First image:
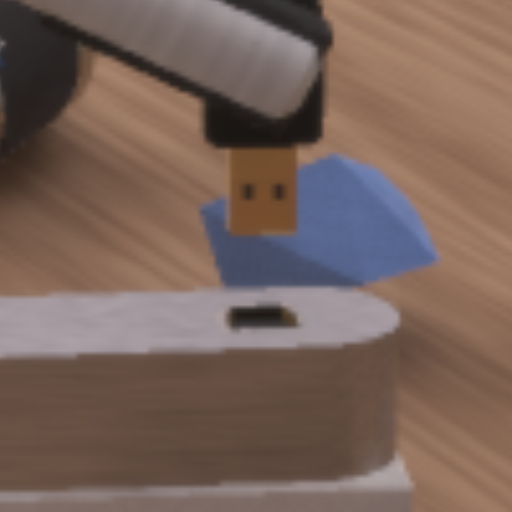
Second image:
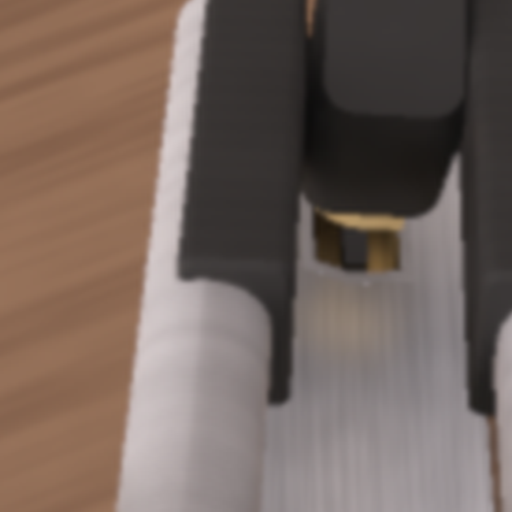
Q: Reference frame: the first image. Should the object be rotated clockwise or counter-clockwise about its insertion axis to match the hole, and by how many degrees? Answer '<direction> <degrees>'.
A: counter-clockwise 4.3

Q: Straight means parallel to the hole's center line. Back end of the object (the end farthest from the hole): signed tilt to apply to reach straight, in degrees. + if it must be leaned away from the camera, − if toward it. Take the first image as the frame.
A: 2.8°
